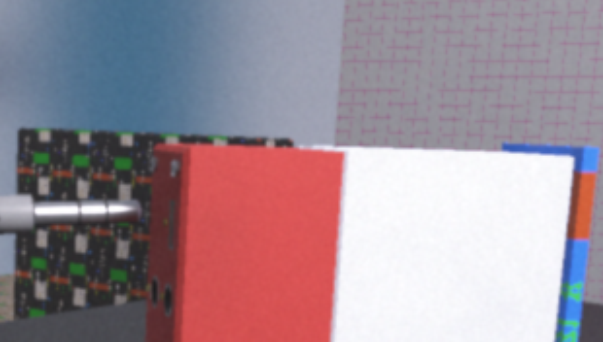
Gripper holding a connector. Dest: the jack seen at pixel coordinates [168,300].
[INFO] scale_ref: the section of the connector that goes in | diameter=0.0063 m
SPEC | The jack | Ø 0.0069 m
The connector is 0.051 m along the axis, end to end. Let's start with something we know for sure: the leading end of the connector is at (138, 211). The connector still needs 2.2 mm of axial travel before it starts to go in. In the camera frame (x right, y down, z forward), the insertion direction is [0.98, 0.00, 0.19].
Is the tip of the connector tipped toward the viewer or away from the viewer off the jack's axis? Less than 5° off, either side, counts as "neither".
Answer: neither
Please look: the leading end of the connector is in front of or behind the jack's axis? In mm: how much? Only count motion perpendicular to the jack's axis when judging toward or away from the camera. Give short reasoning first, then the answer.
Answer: Tip at (138, 211), jack at (168, 300)
Gap along the axis ≈ 2.2 mm
Pushed straight in, it lands at (146, 211)
Its miss has a component of 22.9 px away from the viewer
Scale that way ≈ 0.94 px/mm
Offset = 22.9 / 0.94 = 24.4 mm
=> 24.4 mm behind
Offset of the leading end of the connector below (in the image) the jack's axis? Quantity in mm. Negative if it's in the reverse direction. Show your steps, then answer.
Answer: Tip at (138, 211), jack at (168, 300)
Gap along the axis ≈ 2.2 mm
Pushed straight in, it lands at (146, 211)
Its miss has a component of 87.7 px toward the top of the picture
Scale that way ≈ 3.78 px/mm
Offset = 87.7 / 3.78 = 23.2 mm
=> -23.2
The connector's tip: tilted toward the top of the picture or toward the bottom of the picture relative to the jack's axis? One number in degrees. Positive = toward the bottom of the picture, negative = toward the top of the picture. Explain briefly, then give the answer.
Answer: Tip at (138, 211)
30 mm back along its center line: (30, 214)
If it were straight, that would be at (30, 209)
The difference has a component of 4.9 px toward the bottom of the picture
At about 3.72 px/mm, that's 4.9 / 3.72 = 1.3 mm
Its tail end leans asin(1.3 / 30) = 2° that way, so its tip points toward the top of the picture
=> -2
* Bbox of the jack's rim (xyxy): [164, 286, 171, 313]
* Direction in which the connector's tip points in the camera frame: [0.98, -0.04, 0.19]
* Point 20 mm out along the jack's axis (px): (91, 299)
